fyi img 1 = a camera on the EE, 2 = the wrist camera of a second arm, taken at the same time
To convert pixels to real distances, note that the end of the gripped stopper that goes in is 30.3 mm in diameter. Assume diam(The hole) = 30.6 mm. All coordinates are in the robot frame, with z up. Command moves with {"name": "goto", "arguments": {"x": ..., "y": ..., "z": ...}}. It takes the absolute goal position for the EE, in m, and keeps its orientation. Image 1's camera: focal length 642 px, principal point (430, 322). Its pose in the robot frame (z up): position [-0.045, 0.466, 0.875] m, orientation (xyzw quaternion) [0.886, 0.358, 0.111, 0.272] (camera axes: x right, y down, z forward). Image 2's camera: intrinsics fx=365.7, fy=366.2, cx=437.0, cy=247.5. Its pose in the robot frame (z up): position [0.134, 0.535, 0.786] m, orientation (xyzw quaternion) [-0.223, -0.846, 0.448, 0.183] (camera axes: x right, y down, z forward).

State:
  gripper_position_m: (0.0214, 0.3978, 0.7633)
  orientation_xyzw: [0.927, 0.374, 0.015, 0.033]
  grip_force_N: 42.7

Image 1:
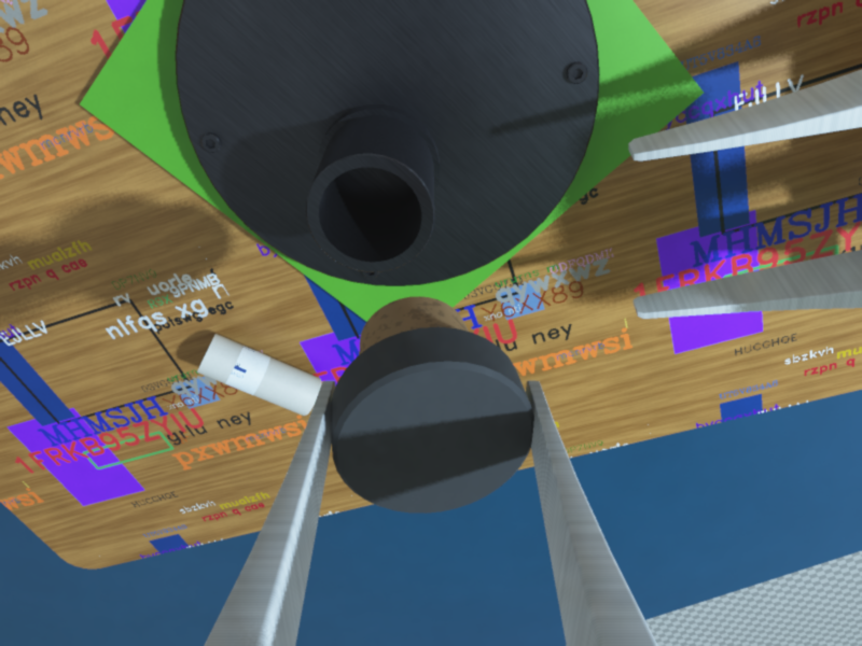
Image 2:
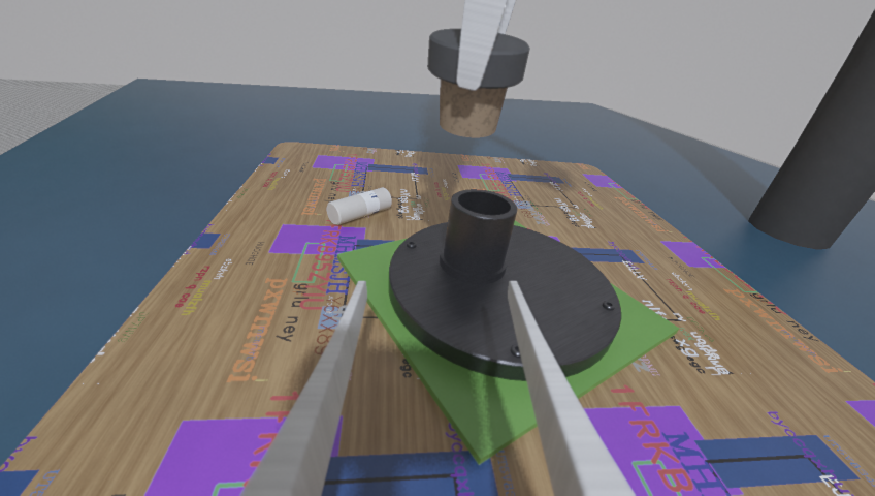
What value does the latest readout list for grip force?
42.7 N
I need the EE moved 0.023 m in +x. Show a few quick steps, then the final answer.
Now at (0.0214, 0.3978, 0.7633)
Move by (0.0230, 0.0000, 0.0000)
x: 0.0214 + 0.0230 = 0.0444
y: 0.3978 + 0.0000 = 0.3978
z: 0.7633 + 0.0000 = 0.7633
Answer: {"name": "goto", "arguments": {"x": 0.0444, "y": 0.3978, "z": 0.7633}}
